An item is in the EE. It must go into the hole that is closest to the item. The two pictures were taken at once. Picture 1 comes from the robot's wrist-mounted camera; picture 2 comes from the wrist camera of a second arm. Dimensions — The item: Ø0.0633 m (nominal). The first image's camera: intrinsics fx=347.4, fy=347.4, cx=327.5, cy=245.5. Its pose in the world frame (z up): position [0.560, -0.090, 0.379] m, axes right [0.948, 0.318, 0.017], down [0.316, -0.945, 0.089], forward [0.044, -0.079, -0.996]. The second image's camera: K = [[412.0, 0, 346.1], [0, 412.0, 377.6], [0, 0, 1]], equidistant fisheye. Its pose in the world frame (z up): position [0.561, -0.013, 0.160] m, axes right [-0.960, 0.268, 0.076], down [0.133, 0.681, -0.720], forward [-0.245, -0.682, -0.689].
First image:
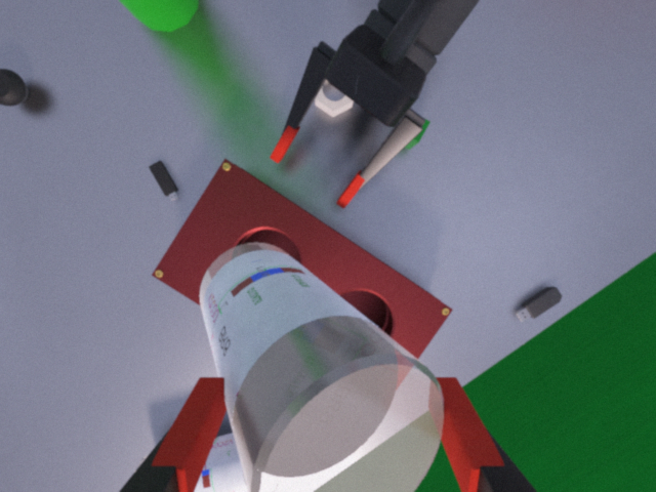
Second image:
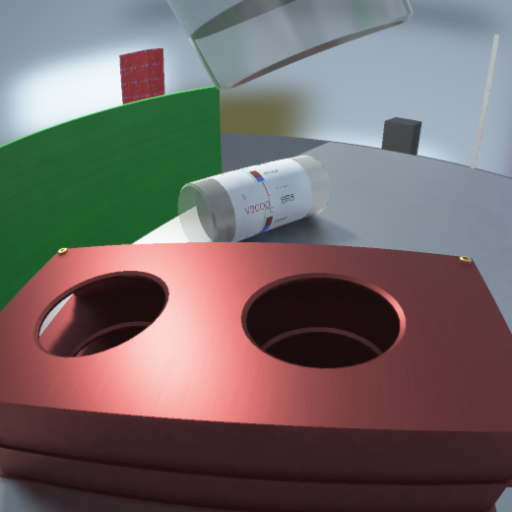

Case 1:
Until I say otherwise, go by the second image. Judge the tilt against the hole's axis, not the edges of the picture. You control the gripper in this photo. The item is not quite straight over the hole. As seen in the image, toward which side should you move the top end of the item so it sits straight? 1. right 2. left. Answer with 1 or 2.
1
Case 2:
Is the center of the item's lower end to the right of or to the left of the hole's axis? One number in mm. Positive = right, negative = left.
-8
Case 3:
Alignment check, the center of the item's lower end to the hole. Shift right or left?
Right
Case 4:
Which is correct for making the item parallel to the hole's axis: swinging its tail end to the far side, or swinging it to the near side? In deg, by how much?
Far side, 4.9°
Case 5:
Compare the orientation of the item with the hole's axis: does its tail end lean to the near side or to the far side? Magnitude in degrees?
Near side, 4.9°
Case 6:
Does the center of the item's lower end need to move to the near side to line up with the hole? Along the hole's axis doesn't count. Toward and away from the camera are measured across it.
No
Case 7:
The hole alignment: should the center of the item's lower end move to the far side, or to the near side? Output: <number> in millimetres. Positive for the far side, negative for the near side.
2
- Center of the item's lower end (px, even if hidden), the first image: (252, 290)
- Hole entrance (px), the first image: (265, 264)
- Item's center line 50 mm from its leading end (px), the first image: (276, 326)
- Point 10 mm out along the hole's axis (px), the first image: (264, 265)
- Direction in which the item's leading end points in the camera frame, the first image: [-0.42, -0.24, 0.88]
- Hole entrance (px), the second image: (323, 313)
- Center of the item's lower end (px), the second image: (314, 49)
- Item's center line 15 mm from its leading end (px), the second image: (295, 8)
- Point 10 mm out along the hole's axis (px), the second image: (324, 292)
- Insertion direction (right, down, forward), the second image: [-0.08, 0.72, 0.69]
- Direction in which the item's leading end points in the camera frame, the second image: [0.36, 0.61, 0.71]
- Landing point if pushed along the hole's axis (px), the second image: (303, 315)
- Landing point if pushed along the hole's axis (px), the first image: (274, 266)
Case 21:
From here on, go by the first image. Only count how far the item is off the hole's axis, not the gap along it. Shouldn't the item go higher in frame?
Yes
